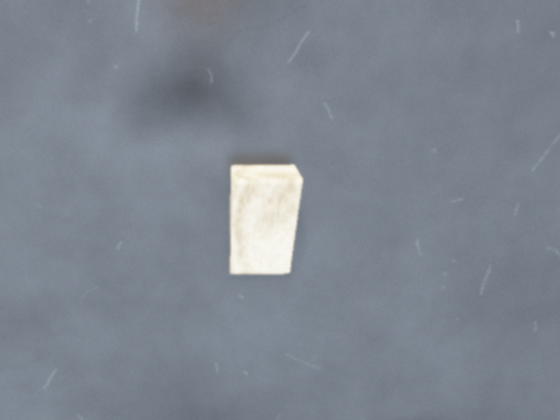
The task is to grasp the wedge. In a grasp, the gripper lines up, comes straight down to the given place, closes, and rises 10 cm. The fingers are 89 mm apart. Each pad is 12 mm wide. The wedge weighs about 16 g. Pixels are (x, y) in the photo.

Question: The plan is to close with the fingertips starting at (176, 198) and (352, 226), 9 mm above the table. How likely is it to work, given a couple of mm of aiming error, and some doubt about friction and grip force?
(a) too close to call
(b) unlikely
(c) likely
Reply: c
